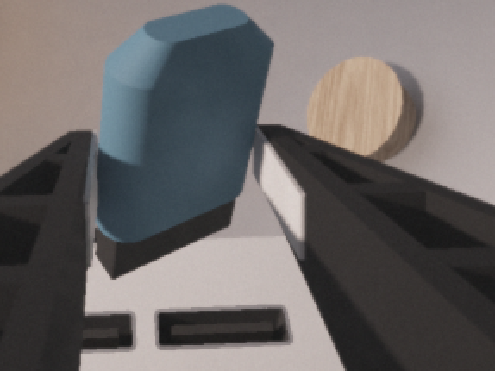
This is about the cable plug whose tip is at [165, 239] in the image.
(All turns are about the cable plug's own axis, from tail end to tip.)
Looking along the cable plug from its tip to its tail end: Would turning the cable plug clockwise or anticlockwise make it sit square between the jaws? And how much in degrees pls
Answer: 30° anticlockwise

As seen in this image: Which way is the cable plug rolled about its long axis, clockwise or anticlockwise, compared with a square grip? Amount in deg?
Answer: 30° anticlockwise

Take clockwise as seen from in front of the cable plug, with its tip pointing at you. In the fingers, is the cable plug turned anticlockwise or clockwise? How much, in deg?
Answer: 30° clockwise

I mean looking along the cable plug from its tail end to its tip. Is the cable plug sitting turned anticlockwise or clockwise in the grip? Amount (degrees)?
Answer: 30° anticlockwise
